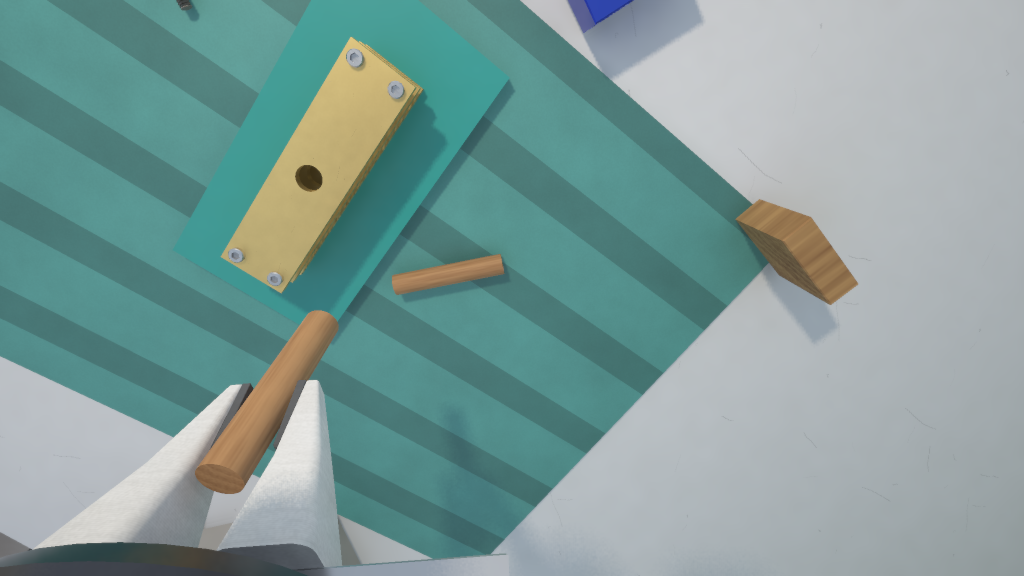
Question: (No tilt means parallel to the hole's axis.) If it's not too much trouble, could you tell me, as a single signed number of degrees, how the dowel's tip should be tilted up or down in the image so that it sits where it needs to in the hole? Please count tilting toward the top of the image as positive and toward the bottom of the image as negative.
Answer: -11°

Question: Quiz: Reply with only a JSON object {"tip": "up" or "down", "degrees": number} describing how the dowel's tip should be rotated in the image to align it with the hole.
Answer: {"tip": "down", "degrees": 11}

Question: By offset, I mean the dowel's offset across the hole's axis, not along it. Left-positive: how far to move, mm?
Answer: 20.2 mm

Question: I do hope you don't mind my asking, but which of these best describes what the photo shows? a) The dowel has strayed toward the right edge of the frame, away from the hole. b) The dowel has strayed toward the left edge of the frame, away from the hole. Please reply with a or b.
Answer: a

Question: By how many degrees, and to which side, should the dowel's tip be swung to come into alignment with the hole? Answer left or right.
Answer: 6 degrees, left

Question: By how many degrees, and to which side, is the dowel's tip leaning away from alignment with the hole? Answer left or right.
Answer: 6 degrees, right

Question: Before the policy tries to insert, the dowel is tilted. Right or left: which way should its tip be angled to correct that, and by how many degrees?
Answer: Left, 6 degrees

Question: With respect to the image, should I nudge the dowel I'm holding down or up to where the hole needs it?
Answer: up
